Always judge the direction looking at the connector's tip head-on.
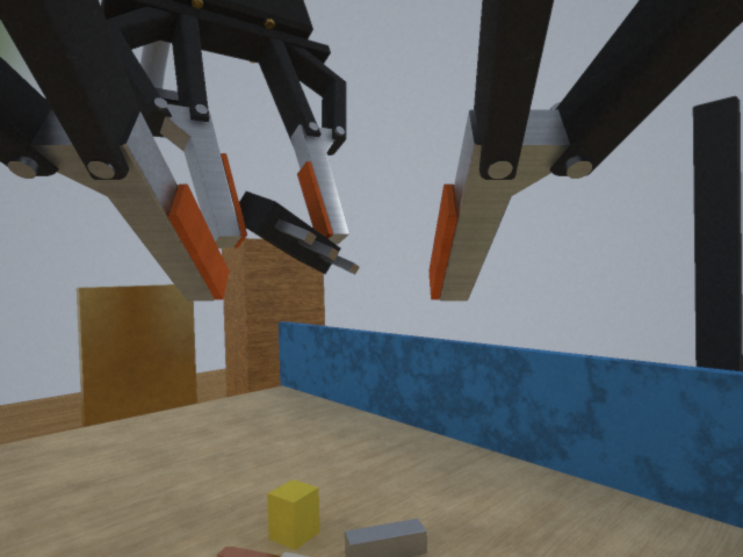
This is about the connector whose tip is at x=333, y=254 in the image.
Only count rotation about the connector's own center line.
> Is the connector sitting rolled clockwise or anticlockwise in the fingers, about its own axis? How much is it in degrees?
31 degrees clockwise
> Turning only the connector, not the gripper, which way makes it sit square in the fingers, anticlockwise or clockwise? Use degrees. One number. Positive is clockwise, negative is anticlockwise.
-31
